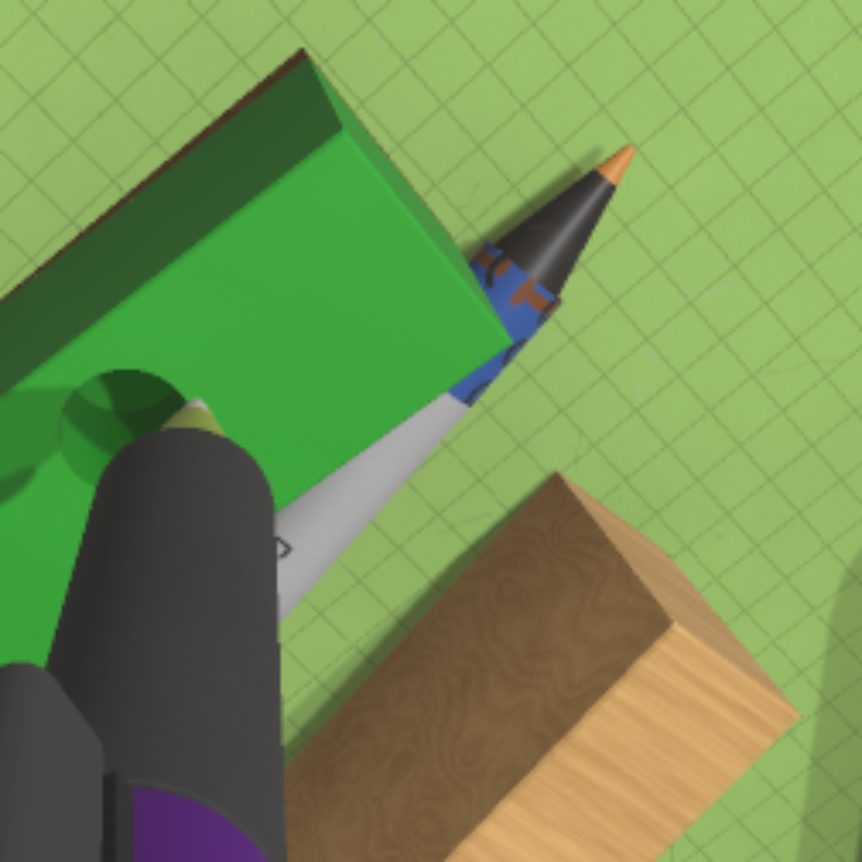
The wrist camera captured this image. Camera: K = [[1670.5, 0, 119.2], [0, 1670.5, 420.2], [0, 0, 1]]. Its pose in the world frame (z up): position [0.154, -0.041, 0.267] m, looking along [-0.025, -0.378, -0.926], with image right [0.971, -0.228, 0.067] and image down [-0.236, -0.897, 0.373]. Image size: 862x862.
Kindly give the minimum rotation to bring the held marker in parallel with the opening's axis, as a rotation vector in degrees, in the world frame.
[9, 3, 1]
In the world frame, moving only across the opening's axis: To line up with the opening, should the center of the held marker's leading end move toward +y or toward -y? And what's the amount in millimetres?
-y, 12 mm
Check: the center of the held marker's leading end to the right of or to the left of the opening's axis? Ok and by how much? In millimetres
Right, 10 mm
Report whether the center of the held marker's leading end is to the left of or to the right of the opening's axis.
Right
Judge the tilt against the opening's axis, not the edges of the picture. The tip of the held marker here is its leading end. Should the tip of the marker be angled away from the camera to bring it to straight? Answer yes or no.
no
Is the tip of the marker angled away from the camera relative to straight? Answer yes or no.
yes
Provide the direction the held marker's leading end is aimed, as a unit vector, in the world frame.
[0.12, -0.13, -0.99]
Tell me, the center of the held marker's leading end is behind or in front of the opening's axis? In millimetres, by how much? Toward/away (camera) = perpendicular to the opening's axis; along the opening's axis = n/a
In front, 14 mm
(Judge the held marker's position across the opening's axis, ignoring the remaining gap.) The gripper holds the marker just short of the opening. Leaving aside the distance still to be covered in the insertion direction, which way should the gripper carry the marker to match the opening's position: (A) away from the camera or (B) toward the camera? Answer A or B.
A
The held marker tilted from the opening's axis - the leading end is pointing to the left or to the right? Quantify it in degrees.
Right, 4°
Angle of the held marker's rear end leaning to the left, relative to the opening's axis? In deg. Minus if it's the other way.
4
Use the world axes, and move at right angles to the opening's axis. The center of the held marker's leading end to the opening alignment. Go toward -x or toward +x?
-x
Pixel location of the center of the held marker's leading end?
(196, 405)
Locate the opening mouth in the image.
(126, 432)
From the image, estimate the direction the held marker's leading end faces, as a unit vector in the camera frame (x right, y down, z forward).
[0.08, -0.28, 0.96]
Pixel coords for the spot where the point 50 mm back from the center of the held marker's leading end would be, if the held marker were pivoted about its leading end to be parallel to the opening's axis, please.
(220, 611)
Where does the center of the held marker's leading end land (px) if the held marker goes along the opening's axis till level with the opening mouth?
(189, 339)
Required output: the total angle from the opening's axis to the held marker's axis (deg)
10°
